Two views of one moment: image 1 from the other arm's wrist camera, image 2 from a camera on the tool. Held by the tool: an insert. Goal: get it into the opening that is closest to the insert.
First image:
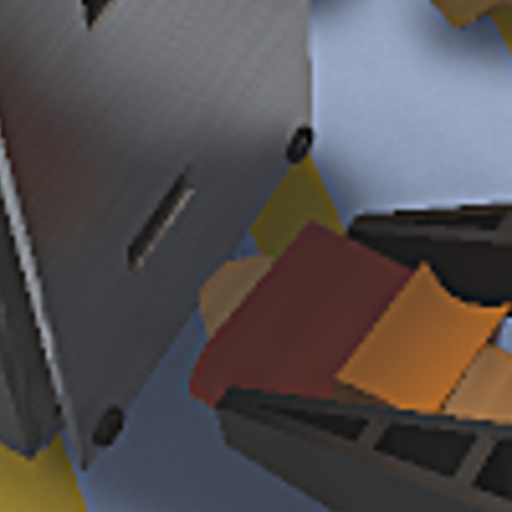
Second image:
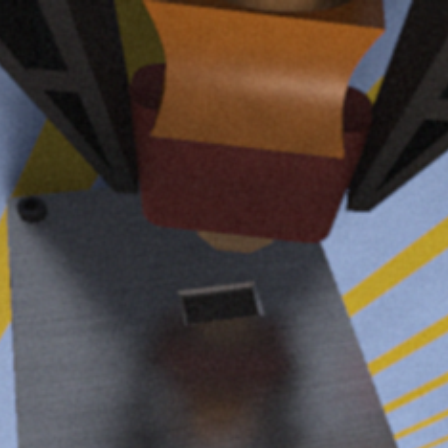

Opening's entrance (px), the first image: (161, 219)
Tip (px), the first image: (210, 282)
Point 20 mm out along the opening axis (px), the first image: (292, 286)
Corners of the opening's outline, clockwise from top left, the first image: (188, 165), (191, 192), (134, 274), (129, 248)
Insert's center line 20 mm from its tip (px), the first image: (341, 353)
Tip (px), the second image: (233, 246)
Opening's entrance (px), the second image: (220, 302)
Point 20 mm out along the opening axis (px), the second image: (228, 212)
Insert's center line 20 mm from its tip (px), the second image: (248, 128)
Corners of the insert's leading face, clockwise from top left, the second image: (218, 239), (250, 242), (249, 253), (216, 249)
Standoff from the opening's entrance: 9.0 mm
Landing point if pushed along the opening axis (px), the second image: (229, 282)
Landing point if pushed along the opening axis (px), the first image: (152, 252)
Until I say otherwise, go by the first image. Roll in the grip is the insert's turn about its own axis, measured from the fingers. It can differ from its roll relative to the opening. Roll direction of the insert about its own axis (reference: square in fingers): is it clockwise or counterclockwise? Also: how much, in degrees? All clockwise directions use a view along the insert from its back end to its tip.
0°
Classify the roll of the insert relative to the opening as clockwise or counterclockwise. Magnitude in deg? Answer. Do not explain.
Clockwise, 16°
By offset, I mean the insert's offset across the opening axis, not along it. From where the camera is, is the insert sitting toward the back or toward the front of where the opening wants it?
back
